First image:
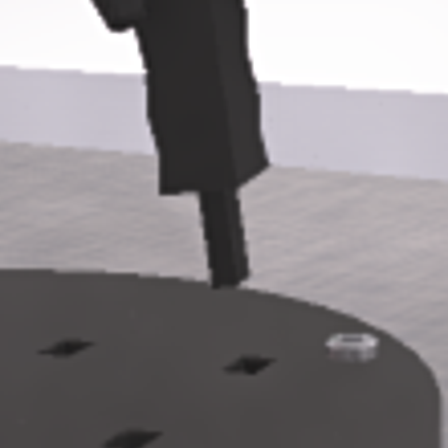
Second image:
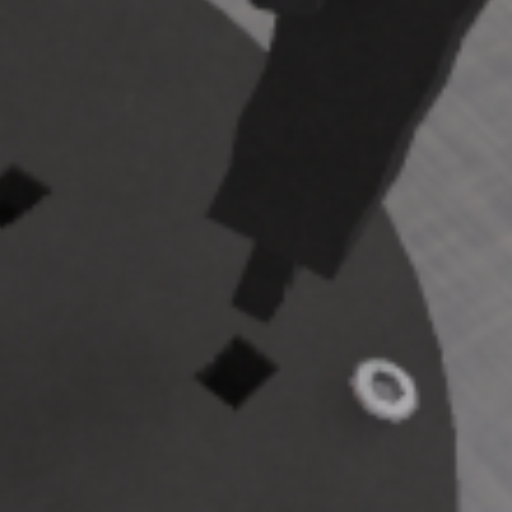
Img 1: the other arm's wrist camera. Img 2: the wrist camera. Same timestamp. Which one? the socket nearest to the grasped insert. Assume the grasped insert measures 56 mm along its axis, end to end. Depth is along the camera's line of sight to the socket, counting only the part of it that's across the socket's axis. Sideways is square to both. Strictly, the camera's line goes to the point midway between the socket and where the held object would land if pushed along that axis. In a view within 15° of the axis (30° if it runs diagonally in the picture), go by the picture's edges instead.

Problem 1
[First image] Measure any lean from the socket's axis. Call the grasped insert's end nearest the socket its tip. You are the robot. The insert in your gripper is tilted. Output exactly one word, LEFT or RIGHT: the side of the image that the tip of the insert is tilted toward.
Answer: RIGHT
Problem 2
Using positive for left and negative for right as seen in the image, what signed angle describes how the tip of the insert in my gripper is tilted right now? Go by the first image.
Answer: -6°
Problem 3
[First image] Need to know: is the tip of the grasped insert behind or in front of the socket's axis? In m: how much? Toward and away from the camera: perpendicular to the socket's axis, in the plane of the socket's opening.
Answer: behind, 0.0006 m
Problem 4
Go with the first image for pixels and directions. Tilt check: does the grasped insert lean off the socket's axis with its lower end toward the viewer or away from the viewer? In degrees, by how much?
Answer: toward, 2°
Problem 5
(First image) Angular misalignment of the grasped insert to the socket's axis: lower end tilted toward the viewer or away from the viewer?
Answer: toward
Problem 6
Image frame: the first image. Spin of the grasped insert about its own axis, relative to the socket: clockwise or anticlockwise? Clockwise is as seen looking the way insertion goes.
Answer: anticlockwise
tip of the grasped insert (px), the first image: (231, 282)
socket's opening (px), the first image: (248, 364)
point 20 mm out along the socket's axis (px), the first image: (242, 206)
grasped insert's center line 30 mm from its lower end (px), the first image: (194, 38)
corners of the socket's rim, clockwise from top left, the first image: (222, 370), (244, 356), (274, 359), (253, 373)
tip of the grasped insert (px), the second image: (262, 294)
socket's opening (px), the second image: (237, 372)
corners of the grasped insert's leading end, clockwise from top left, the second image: (257, 264), (294, 283), (267, 326), (229, 306)
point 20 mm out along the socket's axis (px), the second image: (327, 239)
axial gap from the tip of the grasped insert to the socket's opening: 0.0104 m
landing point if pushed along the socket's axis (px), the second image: (220, 360)
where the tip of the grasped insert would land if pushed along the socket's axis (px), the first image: (235, 364)
